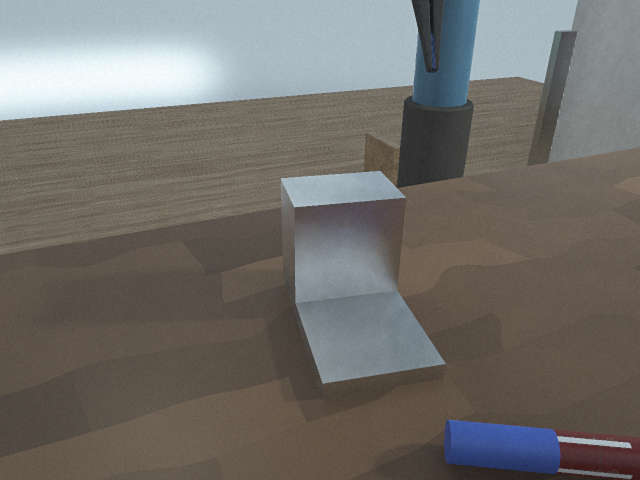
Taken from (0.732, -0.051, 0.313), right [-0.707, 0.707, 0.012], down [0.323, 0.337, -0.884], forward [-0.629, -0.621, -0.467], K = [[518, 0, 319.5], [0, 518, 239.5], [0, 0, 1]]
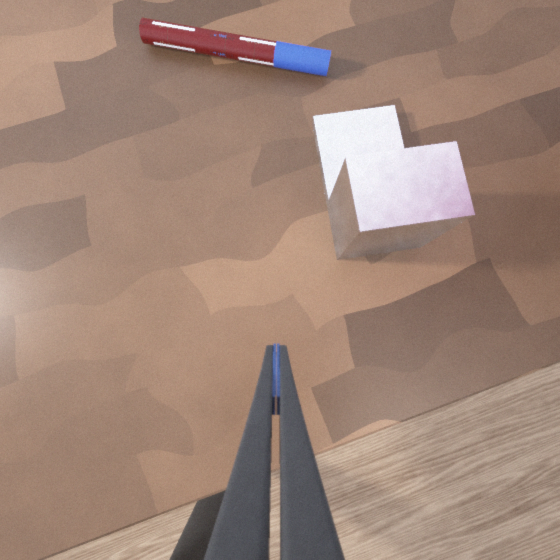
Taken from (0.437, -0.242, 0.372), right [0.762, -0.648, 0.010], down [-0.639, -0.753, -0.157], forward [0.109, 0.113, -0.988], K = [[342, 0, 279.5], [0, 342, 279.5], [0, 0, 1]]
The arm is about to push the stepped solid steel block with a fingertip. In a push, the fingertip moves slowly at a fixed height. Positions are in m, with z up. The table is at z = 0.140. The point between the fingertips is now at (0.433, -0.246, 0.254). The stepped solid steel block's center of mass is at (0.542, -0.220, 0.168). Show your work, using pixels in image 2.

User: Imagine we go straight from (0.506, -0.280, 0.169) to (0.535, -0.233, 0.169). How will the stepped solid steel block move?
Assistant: Center of mass: (382, 198)
Path: (406, 307) to (387, 219)
The line of the push goes through the center of mass.
That leaves almost no lever to turn it.
Answer: It slides along with almost no turn.
